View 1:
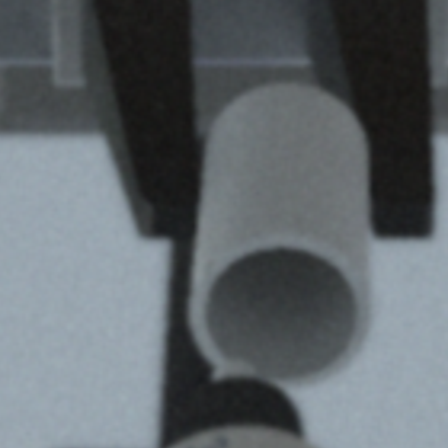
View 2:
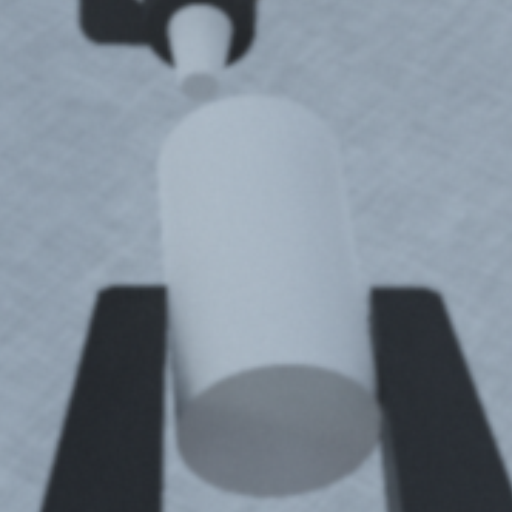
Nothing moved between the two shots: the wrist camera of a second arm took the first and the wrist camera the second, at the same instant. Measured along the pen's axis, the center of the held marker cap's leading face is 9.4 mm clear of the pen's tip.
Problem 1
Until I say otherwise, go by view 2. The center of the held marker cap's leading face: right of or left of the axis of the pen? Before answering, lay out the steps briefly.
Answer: Leading end at (248, 161), pen at (199, 86)
Gap along the axis ≈ 9.4 mm
Pushed straight on, it lands at (246, 91)
Its miss has a component of 46.9 px right
Scale that way ≈ 11.01 px/mm
Offset = 46.9 / 11.01 = 4.3 mm
=> right
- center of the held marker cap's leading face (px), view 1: (281, 314)
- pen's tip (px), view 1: (234, 377)
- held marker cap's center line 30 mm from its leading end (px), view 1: (286, 161)
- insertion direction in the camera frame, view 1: [0.00, 0.57, -0.82]
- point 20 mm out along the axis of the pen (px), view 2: (199, 242)
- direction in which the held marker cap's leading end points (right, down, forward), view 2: [-0.07, -0.70, 0.71]
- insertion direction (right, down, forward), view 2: [-0.01, -0.70, 0.71]
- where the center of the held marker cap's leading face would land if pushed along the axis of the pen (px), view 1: (286, 372)

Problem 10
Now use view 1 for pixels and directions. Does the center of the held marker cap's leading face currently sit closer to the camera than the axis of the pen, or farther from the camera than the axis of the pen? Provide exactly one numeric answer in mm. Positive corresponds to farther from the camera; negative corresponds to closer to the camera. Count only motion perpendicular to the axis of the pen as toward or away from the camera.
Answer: -0.1

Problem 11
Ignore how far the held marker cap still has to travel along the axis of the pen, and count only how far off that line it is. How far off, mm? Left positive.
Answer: -4.3 mm

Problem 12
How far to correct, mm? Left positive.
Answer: 4.3 mm
